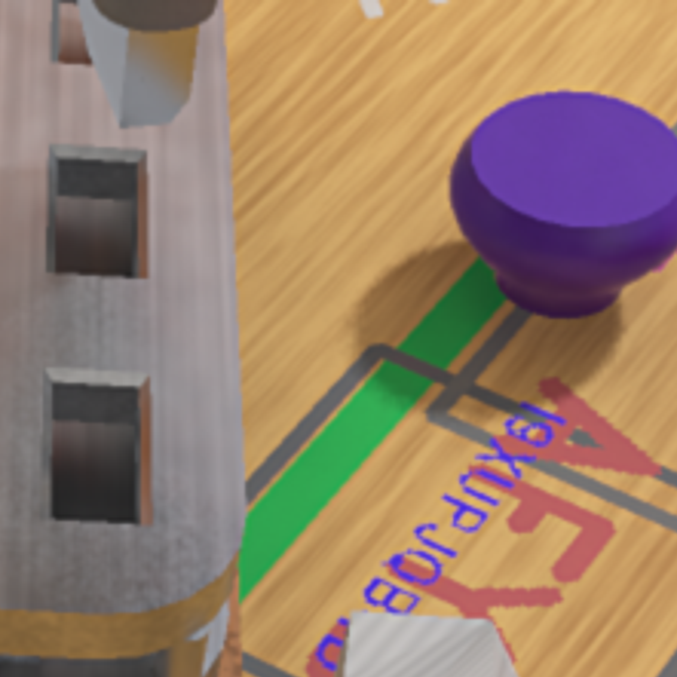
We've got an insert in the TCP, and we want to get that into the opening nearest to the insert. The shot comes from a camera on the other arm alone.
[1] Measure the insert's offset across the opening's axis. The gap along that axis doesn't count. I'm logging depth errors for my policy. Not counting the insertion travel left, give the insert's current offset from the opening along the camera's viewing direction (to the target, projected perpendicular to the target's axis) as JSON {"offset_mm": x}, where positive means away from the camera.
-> {"offset_mm": 7.2}

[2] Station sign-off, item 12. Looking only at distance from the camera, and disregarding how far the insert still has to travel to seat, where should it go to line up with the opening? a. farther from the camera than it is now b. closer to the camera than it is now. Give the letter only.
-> b

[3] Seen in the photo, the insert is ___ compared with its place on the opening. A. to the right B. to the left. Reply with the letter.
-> A

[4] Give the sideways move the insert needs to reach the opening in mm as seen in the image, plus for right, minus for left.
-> -1.9 mm

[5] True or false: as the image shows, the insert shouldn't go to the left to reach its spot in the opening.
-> False

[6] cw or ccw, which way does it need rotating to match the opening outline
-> cw
